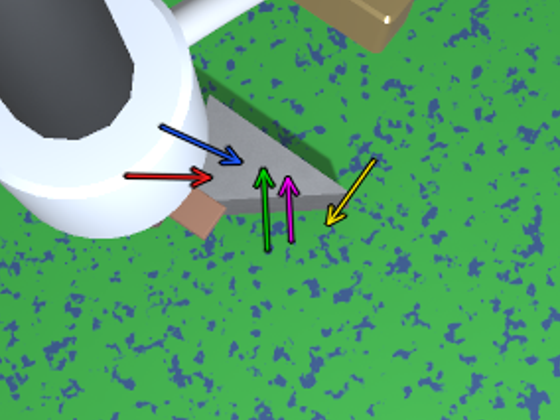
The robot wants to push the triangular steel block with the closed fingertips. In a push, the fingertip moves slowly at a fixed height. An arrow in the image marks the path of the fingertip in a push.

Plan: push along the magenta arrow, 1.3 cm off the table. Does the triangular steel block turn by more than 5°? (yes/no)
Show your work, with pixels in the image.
The push goes from (291, 241) to (287, 178).
In the image, it goes mostly up.
The center of mass is at (247, 171).
The push's line passes right of the center of mass.
Pushing up, right of the center of mass, turns it counterclockwise.
Answer: yes
